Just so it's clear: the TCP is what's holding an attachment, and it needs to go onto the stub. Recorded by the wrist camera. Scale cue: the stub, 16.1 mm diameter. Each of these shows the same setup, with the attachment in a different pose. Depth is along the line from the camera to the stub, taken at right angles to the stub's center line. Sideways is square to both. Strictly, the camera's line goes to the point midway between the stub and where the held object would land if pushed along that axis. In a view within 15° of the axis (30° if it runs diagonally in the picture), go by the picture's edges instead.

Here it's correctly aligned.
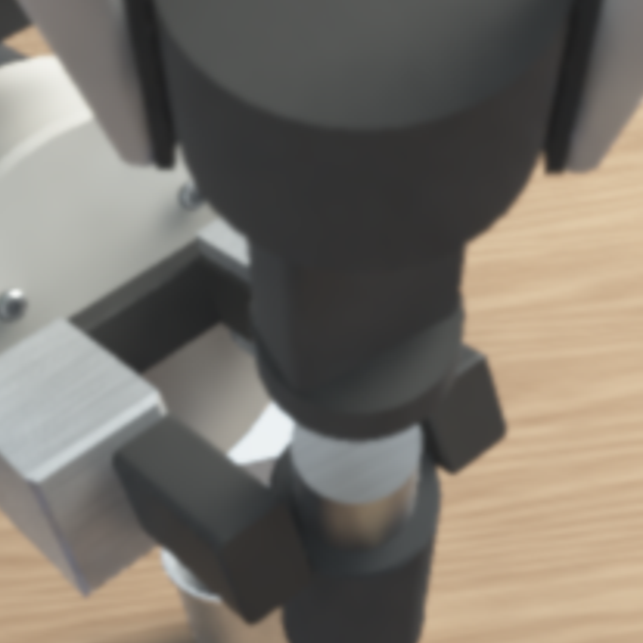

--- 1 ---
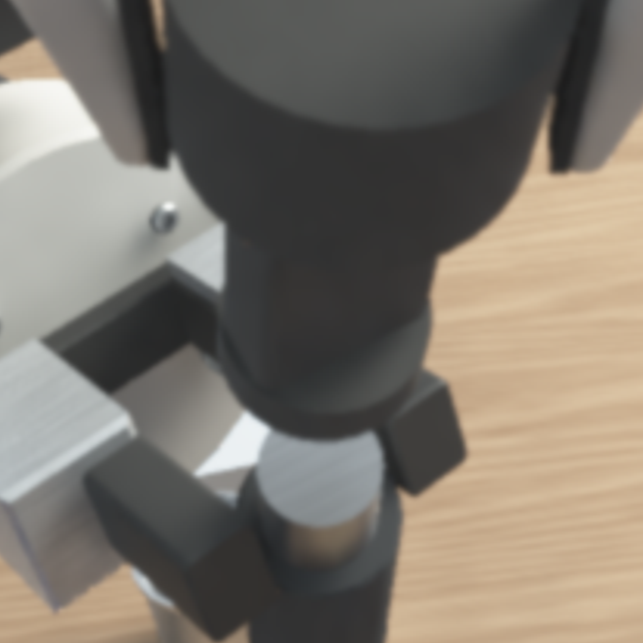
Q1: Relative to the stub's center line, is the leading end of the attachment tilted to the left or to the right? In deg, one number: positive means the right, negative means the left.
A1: -3

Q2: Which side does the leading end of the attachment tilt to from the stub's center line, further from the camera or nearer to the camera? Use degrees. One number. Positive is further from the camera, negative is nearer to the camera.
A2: 0

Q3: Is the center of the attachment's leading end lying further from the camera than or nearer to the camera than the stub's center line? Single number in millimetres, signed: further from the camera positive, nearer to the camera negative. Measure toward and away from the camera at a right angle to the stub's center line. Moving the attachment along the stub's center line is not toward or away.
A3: 0.3

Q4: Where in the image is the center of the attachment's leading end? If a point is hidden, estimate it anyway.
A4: (321, 345)

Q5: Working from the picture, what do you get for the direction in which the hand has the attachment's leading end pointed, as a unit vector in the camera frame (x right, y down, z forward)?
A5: [-0.07, 0.49, 0.87]

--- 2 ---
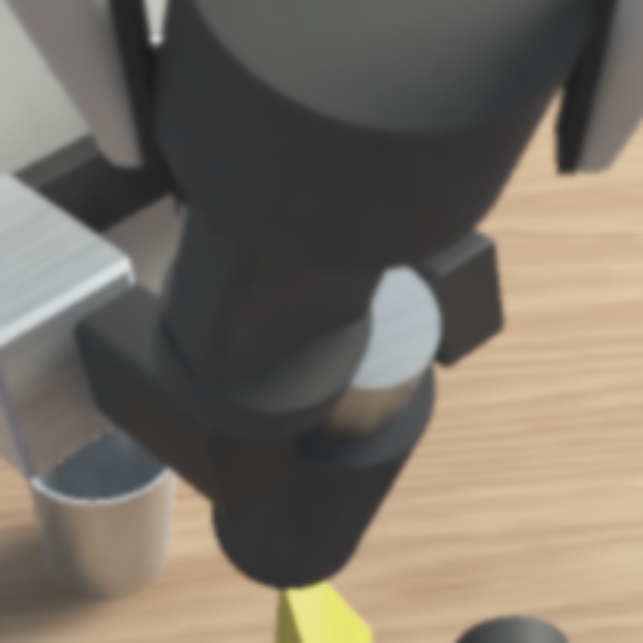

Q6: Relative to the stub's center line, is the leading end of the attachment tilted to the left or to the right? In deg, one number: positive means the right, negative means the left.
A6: -2

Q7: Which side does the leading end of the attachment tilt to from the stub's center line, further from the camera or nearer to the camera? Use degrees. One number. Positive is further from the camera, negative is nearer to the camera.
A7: -3

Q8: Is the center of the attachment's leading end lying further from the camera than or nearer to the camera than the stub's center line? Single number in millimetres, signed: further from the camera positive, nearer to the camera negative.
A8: -8.2

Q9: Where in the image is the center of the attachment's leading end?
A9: (255, 343)

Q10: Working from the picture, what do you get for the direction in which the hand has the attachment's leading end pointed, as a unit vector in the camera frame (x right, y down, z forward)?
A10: [-0.19, 0.48, 0.86]

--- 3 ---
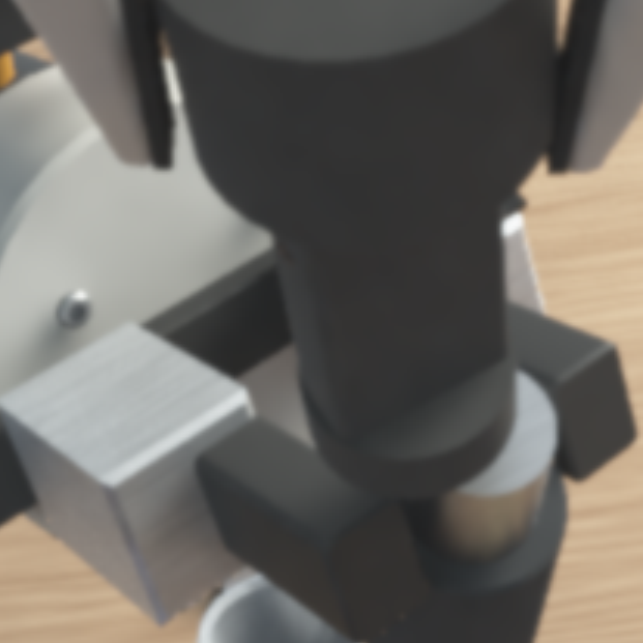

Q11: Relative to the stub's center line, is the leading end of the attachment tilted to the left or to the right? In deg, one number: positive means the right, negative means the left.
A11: 6

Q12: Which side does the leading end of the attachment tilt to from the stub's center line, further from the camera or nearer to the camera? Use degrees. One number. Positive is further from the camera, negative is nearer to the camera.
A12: -4

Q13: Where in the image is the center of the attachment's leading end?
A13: (411, 406)

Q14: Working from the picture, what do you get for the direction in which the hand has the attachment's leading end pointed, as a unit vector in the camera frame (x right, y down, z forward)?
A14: [0.09, 0.62, 0.78]

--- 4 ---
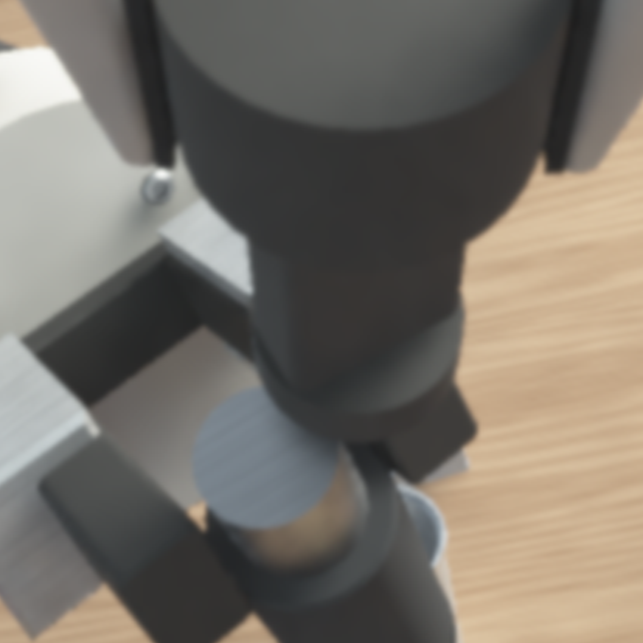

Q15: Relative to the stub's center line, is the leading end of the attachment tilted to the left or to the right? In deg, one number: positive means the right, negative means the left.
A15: -9

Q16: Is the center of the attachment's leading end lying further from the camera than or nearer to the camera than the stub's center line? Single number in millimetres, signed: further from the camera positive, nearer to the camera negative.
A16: 5.5

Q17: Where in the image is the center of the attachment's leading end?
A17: (357, 345)

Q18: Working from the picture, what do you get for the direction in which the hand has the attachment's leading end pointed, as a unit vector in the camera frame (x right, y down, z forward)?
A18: [-0.01, 0.49, 0.87]
